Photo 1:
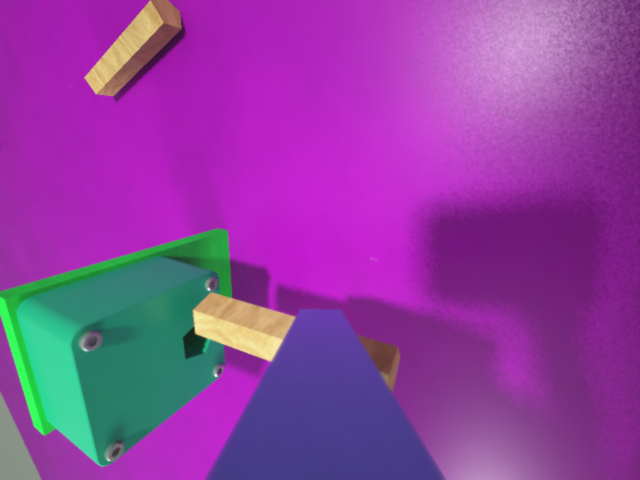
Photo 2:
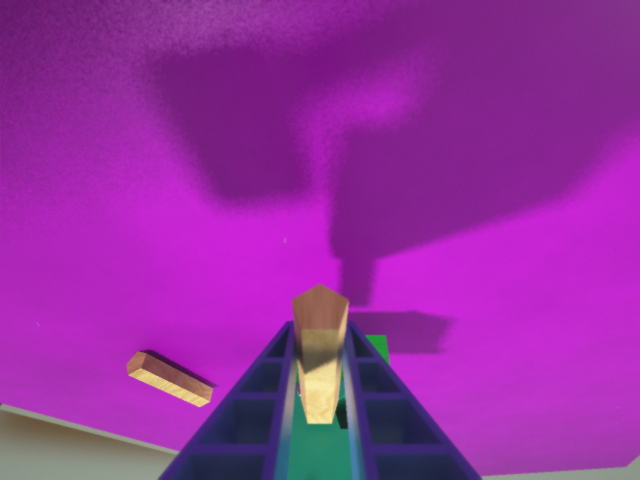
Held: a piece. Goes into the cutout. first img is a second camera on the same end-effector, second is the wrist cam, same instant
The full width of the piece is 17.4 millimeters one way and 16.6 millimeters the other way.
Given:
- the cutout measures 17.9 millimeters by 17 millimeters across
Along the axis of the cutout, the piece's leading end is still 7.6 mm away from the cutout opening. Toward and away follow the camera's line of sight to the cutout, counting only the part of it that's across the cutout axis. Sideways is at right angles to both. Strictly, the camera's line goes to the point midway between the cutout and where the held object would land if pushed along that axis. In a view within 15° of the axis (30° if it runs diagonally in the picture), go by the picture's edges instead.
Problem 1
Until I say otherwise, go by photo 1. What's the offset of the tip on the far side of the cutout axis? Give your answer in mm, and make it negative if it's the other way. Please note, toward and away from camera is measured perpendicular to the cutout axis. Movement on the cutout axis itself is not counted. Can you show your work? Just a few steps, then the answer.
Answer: Photo 1: tip at (207, 313), cutout at (198, 339)
Photo 2: tip at (319, 406), cutout at (351, 411)
Let g be the gap along the axis, d the offset away from photo 1's camera, and s the offset downward in photo 1
s ≈ -11.1 mm
In photo 1 it looks -1.6 mm out along the axis: 0.75 g + 0.66 d + 0.03 s = -1.6
In photo 2 it looks -2.3 mm out along the axis: 0.28 g + 0.86 d - 0.42 s = -2.3
Solving: g = 7.6 mm, d = -10.6 mm
=> -10.6

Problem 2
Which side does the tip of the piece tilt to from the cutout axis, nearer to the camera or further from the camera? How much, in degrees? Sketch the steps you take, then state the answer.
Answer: If it were straight, the piece would be seen about 48° from end-on
It's seen about 51° from end-on
Its tail end leans 51 - 48 = 3° further from the camera, so its tip points nearer to the camera
=> Nearer, 3 degrees

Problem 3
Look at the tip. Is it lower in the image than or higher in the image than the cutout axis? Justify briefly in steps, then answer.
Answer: Tip at (207, 313), cutout at (198, 339)
Gap along the axis ≈ 7.6 mm
Pushed straight in, it lands at (195, 308)
Its miss has a component of 27.1 px toward the top of the picture
Scale that way ≈ 2.45 px/mm
Offset = 27.1 / 2.45 = 11.1 mm
=> Higher

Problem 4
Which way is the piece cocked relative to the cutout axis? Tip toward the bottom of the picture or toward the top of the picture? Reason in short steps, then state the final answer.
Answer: Tip at (207, 313)
50 mm back along its center line: (313, 348)
If it were straight, that would be at (309, 352)
The difference has a component of 5.5 px toward the top of the picture
At about 2.97 px/mm, that's 5.5 / 2.97 = 1.9 mm
Its tail end leans asin(1.9 / 50) = 2° that way, so its tip points toward the bottom of the picture
=> Down
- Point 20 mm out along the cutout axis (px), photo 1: (231, 354)
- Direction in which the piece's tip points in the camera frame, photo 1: [-0.90, -0.15, 0.41]
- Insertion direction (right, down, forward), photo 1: [-0.87, -0.17, 0.46]
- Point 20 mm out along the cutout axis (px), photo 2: (354, 397)
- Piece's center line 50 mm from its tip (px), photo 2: (319, 354)
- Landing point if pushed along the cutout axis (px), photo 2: (319, 411)

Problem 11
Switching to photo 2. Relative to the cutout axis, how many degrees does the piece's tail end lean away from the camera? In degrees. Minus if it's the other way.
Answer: 3
